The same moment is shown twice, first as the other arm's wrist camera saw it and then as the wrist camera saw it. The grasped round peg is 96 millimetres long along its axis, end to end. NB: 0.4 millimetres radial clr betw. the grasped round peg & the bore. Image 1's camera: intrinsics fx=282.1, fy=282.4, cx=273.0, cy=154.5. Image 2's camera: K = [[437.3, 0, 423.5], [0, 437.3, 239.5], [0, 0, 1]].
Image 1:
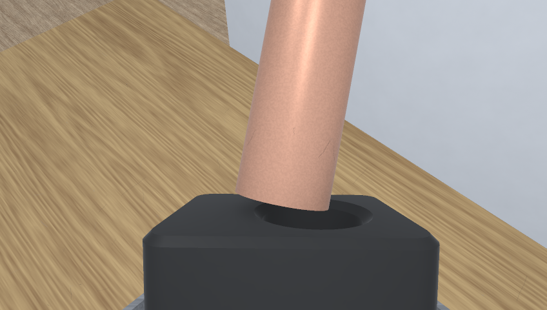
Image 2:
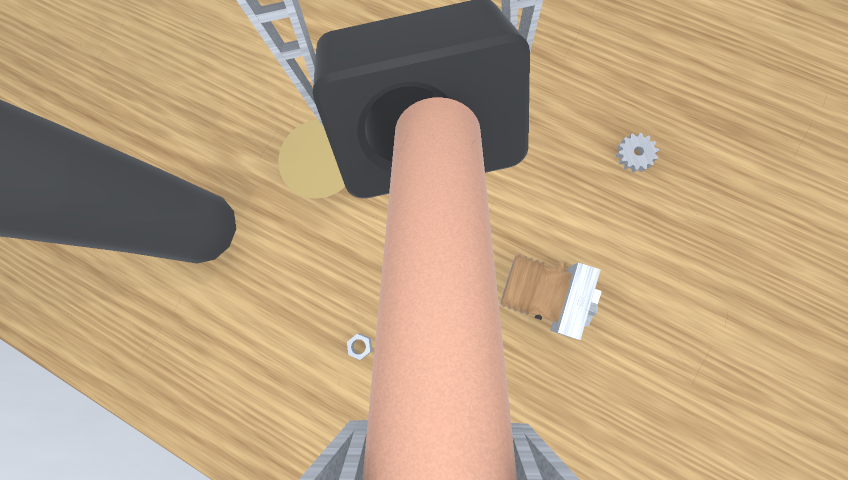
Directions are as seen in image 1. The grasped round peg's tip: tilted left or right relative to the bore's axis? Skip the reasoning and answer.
Left

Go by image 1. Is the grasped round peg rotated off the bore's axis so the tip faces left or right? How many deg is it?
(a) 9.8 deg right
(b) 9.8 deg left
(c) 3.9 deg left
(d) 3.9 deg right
b

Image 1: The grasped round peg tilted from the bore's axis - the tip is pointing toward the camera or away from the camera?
Toward

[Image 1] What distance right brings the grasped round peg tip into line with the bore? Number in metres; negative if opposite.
0.007

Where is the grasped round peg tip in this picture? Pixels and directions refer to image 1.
(281, 199)

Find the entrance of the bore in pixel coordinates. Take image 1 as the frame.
(311, 210)

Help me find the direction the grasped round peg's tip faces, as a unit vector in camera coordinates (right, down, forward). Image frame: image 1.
[-0.18, 0.98, -0.02]

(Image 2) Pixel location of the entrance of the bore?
(409, 131)

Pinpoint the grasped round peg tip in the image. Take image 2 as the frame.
(437, 135)

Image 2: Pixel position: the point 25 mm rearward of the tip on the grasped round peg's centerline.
(437, 203)

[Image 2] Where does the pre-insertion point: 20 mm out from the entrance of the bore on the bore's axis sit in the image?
(419, 175)

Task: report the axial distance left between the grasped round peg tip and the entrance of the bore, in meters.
0.002 m

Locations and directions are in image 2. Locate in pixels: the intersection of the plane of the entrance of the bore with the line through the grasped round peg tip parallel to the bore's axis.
(436, 130)

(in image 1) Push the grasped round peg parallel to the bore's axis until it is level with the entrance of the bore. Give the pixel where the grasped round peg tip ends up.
(281, 208)
